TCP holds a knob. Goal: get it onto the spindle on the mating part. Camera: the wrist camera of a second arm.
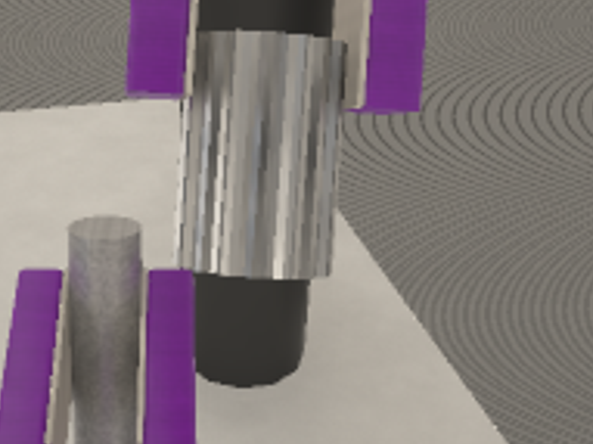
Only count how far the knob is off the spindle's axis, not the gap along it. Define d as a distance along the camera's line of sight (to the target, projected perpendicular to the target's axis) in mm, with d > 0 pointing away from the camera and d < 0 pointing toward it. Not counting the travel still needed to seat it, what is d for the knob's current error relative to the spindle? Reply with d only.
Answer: -18.1
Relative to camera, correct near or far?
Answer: Far
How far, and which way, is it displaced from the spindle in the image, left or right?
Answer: 15.3 mm right
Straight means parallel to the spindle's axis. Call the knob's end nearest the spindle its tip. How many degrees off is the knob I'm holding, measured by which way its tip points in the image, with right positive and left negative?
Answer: -4°
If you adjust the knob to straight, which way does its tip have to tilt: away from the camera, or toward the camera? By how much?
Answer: Away from the camera, 14 degrees
